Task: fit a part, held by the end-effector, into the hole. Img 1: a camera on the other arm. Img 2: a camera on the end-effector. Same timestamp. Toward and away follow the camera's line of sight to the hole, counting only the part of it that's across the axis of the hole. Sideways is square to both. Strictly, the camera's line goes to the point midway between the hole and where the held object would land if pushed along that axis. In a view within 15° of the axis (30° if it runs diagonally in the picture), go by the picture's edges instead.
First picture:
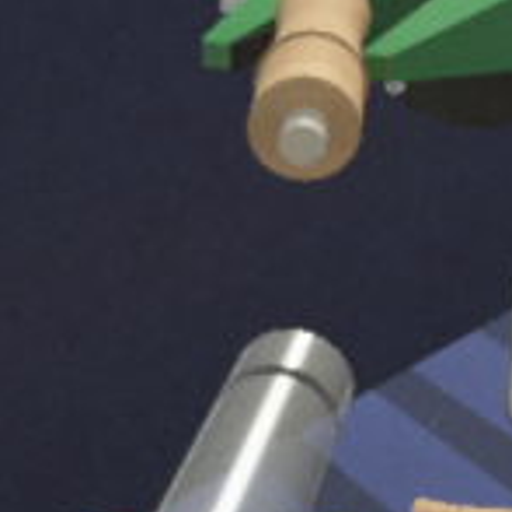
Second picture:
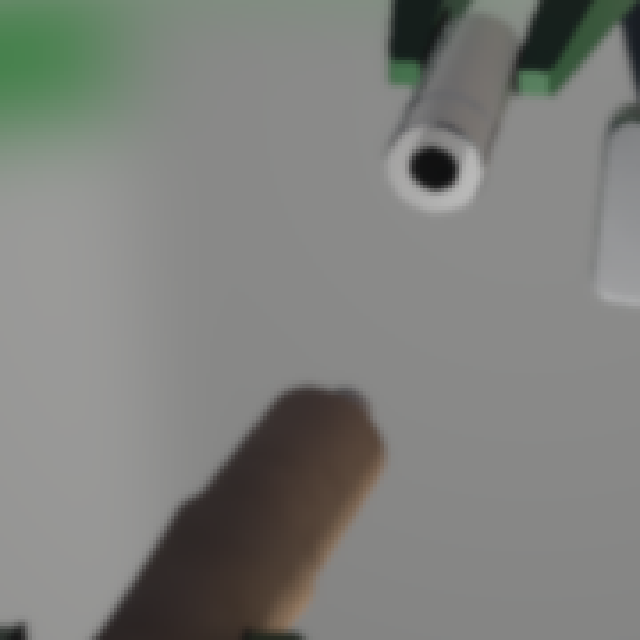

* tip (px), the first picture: (302, 145)
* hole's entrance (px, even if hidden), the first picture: (295, 380)
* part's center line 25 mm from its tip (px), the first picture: (313, 77)
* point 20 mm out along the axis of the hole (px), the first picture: (338, 283)
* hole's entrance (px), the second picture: (433, 169)
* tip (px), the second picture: (350, 406)
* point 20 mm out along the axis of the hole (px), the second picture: (395, 266)
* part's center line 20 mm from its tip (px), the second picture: (255, 538)
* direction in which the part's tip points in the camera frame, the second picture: [0.31, -0.40, 0.86]
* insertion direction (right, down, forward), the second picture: [0.13, -0.45, 0.88]
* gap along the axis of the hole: 23.8 mm
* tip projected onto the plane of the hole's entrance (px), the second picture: (399, 278)
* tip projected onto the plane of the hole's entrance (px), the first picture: (242, 240)
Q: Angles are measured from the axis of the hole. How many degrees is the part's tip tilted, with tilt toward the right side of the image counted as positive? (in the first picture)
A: 9°
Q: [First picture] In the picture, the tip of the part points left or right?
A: right
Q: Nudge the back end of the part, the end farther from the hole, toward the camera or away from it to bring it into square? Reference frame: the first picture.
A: Toward the camera
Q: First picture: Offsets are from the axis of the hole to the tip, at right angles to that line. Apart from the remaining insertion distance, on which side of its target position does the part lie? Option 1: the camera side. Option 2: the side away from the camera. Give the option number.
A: 1
